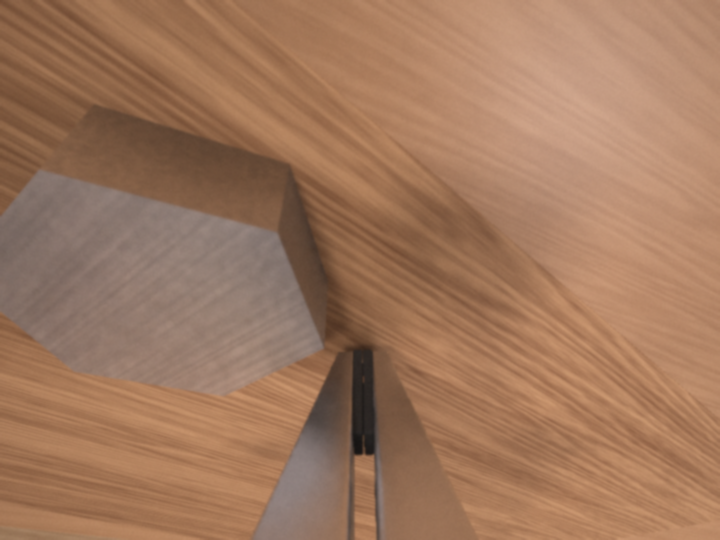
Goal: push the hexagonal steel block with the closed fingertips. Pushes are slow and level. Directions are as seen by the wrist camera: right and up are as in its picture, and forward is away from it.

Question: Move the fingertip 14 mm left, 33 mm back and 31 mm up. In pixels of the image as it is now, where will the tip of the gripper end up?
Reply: [296, 248]

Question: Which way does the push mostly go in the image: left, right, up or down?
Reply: up

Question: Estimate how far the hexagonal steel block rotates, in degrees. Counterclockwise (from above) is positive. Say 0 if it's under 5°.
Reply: 35

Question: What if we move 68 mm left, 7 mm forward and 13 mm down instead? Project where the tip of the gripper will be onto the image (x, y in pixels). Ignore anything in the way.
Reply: [136, 399]

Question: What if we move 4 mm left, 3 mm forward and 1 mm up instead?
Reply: [350, 358]
